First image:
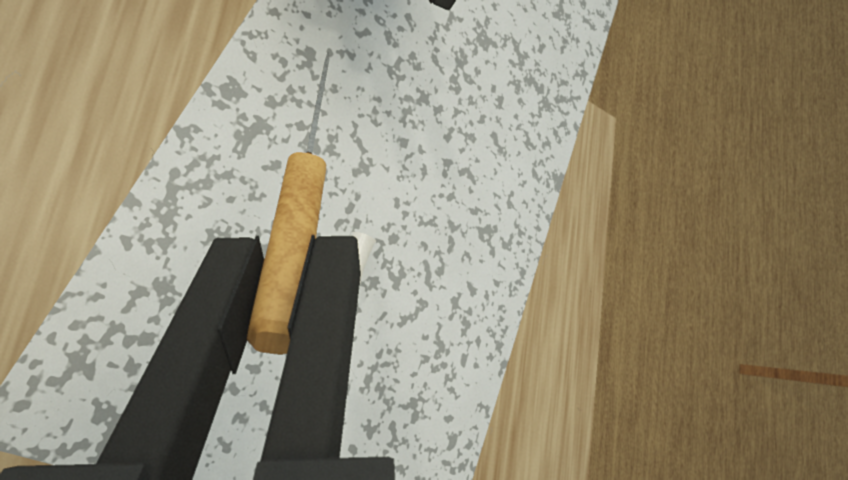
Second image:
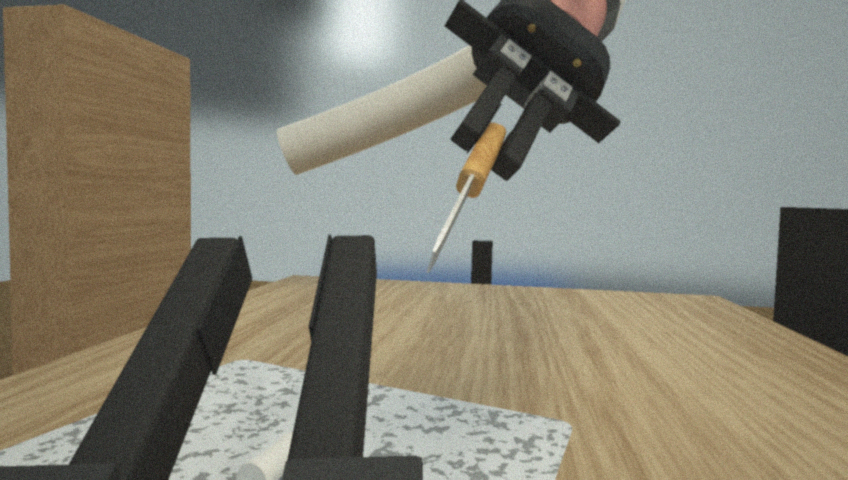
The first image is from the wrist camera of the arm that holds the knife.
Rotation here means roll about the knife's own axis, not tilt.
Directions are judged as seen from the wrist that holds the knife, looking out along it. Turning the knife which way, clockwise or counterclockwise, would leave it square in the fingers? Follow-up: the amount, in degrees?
Counterclockwise, 19°
